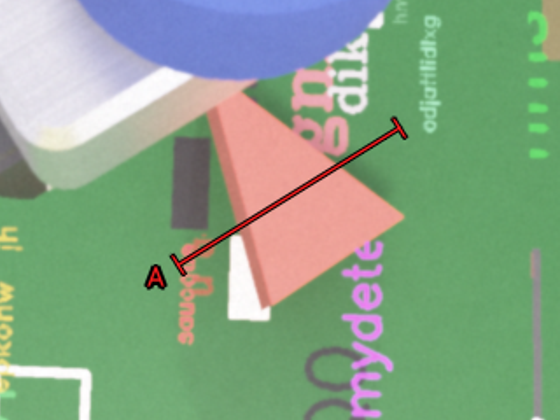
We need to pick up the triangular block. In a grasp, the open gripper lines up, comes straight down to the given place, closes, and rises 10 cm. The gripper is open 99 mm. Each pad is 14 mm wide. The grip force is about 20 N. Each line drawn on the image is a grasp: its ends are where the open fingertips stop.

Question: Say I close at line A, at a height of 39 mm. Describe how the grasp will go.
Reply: It's held firmly, and lifts cleanly.
